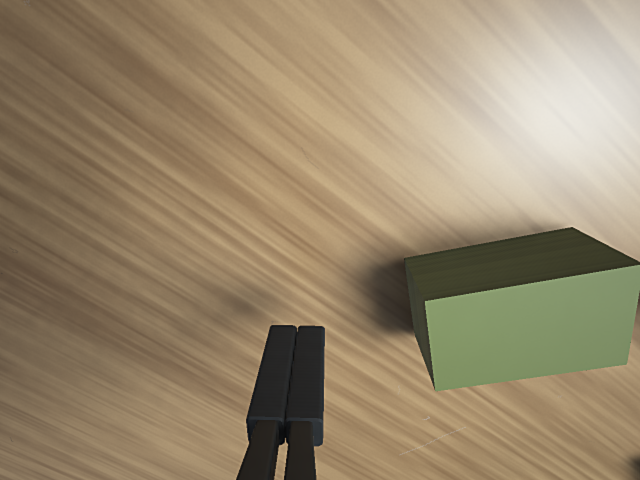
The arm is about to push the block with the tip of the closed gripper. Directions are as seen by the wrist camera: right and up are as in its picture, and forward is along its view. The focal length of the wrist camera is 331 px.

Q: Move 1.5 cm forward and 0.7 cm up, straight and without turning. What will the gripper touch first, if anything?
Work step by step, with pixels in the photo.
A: Path of the gripper's tip: (297, 336) to (301, 310)
Height above the table: 2.6 cm to 0.9 cm
Nothing is in the way.
Answer: Nothing

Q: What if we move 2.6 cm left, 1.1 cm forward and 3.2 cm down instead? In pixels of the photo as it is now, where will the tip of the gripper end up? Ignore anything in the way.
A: (235, 407)
